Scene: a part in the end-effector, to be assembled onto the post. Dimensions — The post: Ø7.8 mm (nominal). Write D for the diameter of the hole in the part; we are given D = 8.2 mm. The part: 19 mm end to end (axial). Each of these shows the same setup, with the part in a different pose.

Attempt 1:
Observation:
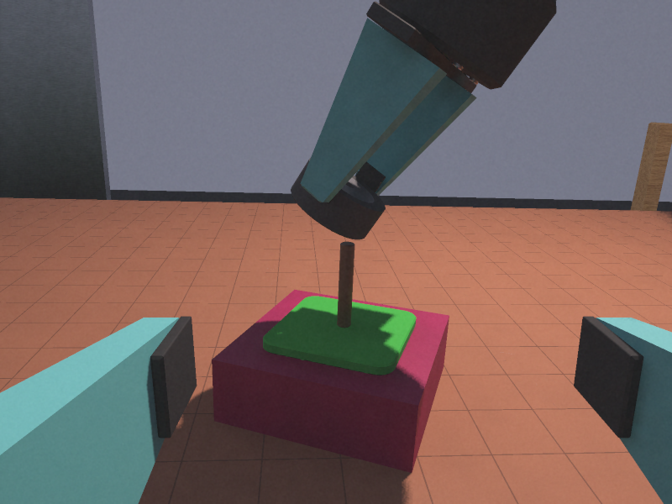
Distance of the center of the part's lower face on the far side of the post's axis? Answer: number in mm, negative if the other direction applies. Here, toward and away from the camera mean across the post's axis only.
7

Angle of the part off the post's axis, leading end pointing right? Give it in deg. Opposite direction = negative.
-31
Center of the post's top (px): (347, 243)
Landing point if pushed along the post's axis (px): (327, 239)
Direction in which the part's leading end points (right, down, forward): [-0.54, 0.77, 0.35]

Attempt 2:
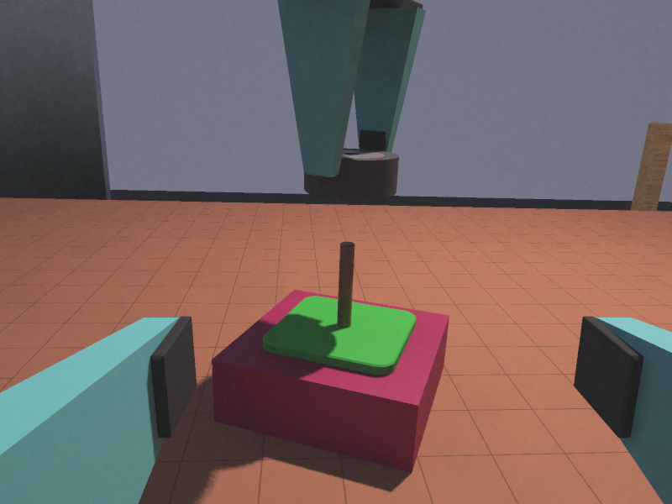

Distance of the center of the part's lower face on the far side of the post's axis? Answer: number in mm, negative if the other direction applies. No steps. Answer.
0

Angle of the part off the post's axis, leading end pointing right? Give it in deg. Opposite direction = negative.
0
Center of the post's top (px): (347, 243)
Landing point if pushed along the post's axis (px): (347, 243)
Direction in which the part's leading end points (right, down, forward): [-0.04, 0.95, 0.30]

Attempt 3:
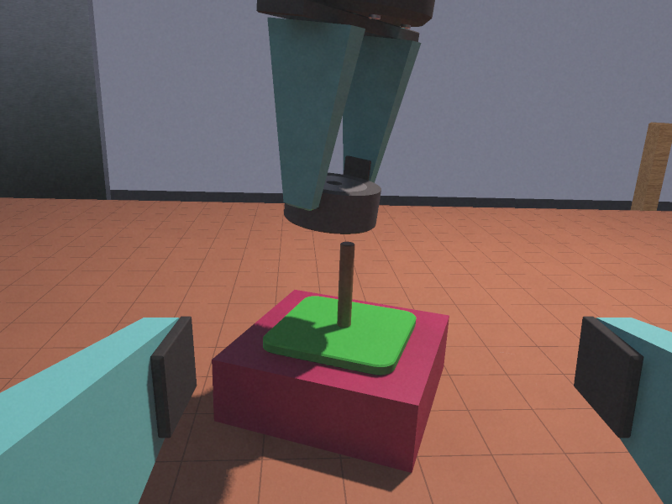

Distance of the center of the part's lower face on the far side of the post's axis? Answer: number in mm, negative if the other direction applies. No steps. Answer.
-5

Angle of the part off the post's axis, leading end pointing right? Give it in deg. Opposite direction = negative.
-5
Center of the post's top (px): (347, 243)
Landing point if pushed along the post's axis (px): (329, 245)
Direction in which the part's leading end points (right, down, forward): [-0.12, 0.93, 0.34]

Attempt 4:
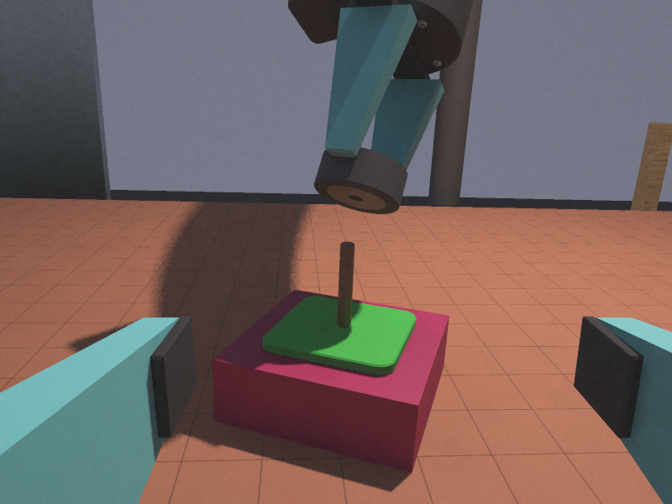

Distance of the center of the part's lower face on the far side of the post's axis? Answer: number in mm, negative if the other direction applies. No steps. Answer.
11

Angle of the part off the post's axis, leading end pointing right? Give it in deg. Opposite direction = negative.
-13
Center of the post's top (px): (347, 243)
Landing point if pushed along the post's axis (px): (353, 238)
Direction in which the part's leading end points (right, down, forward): [-0.27, 0.94, -0.19]

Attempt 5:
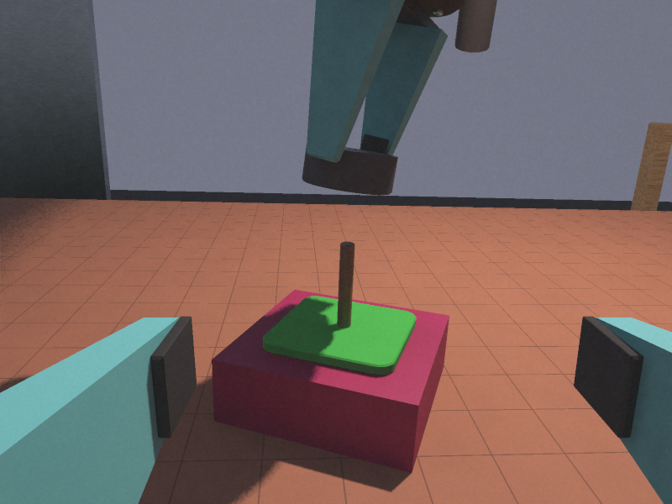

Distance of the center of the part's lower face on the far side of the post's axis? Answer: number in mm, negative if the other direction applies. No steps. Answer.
5

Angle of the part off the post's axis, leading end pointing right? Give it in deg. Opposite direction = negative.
-6
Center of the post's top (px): (347, 243)
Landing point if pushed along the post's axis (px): (344, 240)
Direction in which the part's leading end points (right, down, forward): [-0.15, 0.96, 0.23]

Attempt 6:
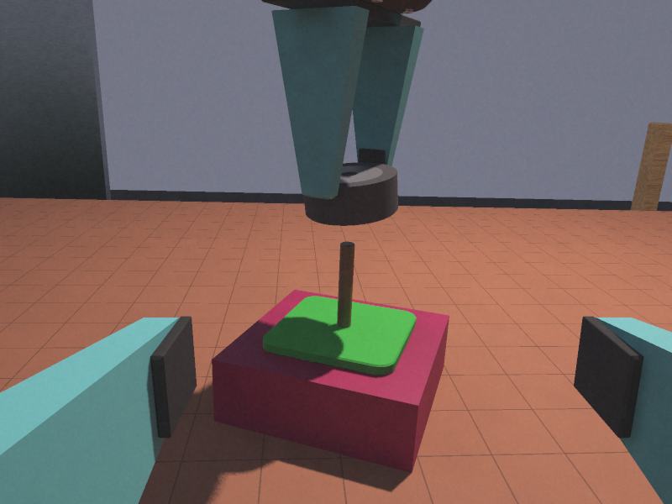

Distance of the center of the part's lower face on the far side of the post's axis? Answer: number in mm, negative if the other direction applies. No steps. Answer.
-4

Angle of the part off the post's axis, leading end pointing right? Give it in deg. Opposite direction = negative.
6
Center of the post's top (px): (347, 243)
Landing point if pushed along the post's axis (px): (350, 245)
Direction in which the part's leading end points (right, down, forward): [0.07, 0.92, 0.39]

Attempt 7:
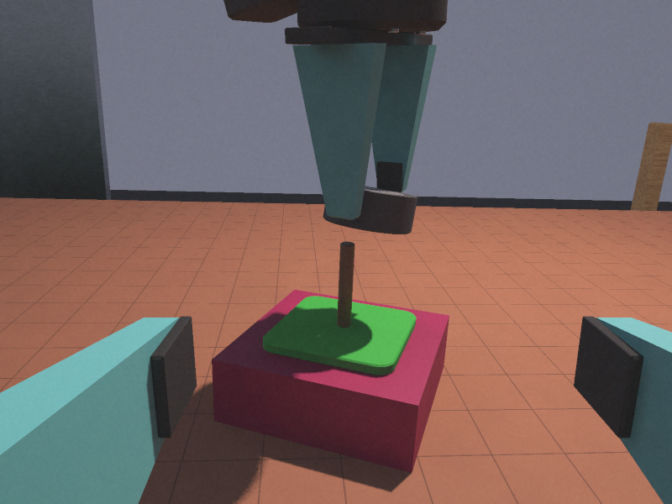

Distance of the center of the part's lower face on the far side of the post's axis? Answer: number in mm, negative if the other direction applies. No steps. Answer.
5

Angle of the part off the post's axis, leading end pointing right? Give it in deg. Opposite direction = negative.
-7
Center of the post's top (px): (347, 243)
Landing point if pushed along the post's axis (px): (365, 241)
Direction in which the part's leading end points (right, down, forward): [-0.16, 0.97, 0.18]

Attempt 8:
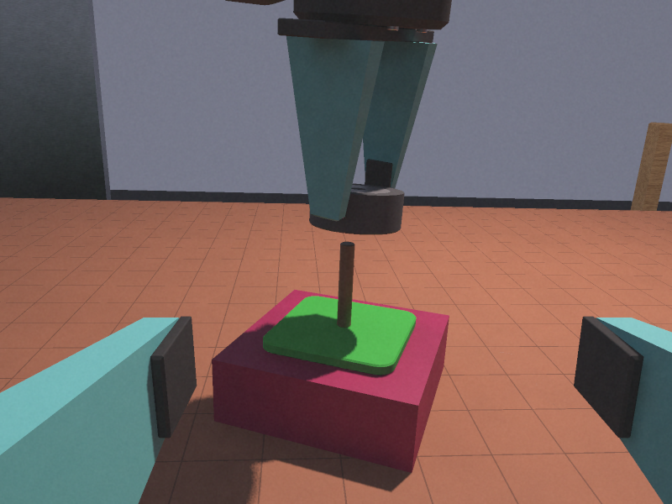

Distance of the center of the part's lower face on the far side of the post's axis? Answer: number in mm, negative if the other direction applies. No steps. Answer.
-3

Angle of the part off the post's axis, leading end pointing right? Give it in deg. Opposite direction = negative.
-2
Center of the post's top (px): (347, 243)
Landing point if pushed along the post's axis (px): (353, 245)
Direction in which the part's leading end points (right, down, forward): [-0.07, 0.97, 0.23]
